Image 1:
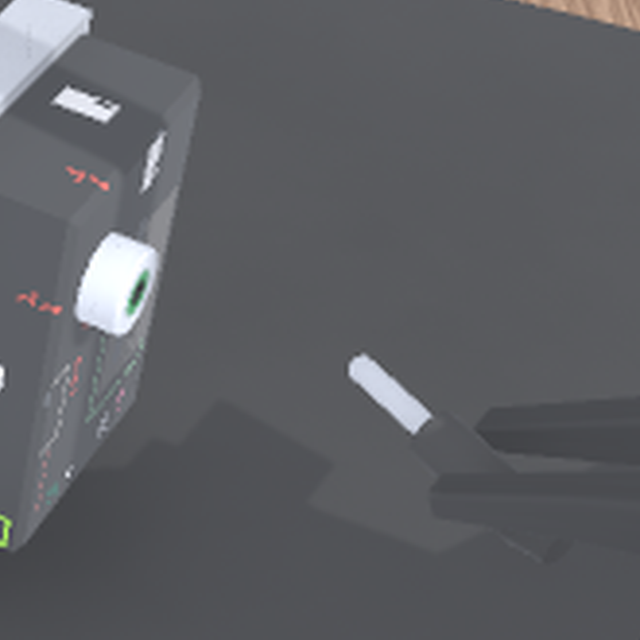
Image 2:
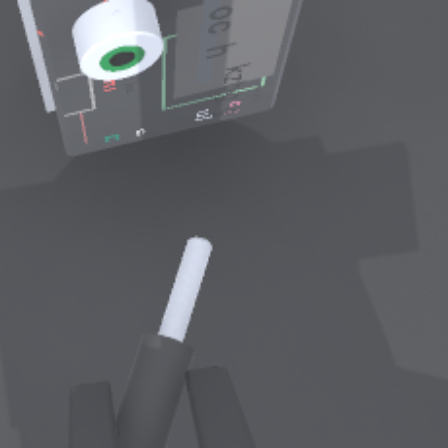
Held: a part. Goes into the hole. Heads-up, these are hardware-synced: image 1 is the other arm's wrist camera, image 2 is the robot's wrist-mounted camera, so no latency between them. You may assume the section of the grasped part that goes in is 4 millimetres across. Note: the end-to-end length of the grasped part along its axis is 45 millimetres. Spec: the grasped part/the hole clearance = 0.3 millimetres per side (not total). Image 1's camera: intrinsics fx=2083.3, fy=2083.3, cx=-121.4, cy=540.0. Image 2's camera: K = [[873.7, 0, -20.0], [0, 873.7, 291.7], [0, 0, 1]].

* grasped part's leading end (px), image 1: (356, 363)
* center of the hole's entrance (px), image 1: (137, 292)
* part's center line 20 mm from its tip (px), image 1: (441, 441)
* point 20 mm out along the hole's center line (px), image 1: (253, 339)
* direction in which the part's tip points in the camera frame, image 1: [-0.51, -0.64, 0.58]
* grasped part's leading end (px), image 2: (201, 240)
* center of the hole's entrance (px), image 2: (122, 58)
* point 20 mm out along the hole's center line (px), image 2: (147, 161)
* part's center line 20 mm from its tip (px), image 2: (165, 354)
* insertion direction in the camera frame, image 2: [-0.17, -0.94, 0.29]
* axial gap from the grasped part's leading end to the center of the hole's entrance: 35.3 mm
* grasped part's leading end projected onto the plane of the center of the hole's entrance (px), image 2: (153, 54)
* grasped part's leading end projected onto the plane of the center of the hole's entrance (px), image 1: (150, 281)

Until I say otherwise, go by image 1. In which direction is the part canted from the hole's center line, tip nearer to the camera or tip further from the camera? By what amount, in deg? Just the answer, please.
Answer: further, 24.1°

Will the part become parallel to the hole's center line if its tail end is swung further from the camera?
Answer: yes

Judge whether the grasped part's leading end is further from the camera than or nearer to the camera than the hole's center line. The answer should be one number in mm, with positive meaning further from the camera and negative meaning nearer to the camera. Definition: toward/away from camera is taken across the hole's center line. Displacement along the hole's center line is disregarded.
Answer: 5.0

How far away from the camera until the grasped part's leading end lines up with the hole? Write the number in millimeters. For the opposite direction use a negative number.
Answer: -5.0

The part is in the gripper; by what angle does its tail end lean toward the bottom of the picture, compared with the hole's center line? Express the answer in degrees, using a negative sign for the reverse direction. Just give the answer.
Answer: 17.7
